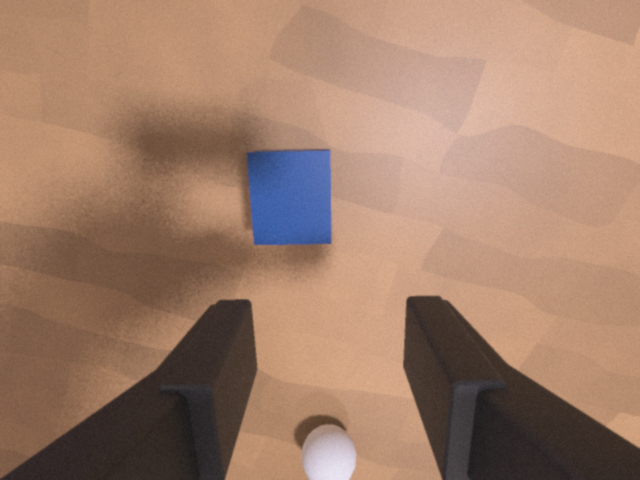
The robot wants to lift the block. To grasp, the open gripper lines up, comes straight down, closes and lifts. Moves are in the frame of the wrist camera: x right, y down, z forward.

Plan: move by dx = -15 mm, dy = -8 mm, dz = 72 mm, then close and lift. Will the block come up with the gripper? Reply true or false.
false

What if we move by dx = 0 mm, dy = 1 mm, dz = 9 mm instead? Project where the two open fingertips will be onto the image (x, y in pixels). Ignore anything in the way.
(261, 329) and (396, 327)

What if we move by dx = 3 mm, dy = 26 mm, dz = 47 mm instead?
(284, 367) and (382, 366)
